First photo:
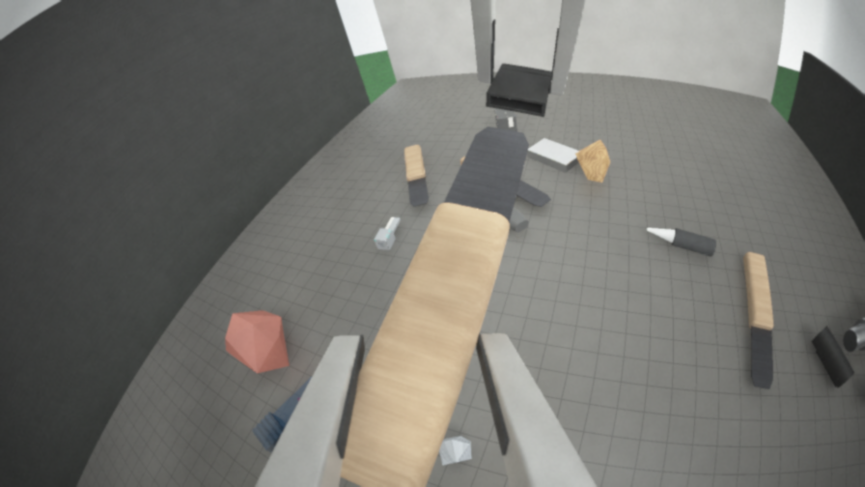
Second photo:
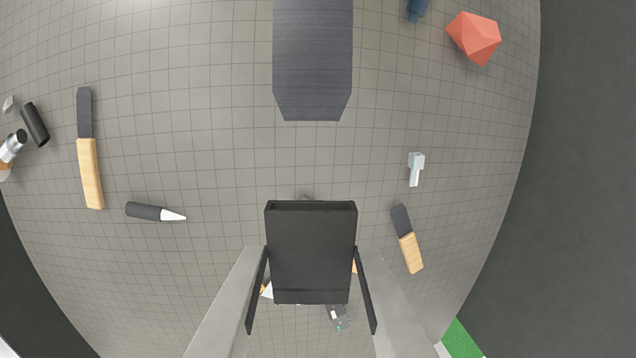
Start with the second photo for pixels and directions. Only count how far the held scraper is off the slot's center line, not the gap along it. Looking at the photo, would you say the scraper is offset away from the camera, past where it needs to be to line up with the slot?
No
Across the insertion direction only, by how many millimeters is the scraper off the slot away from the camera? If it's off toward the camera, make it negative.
-1 mm
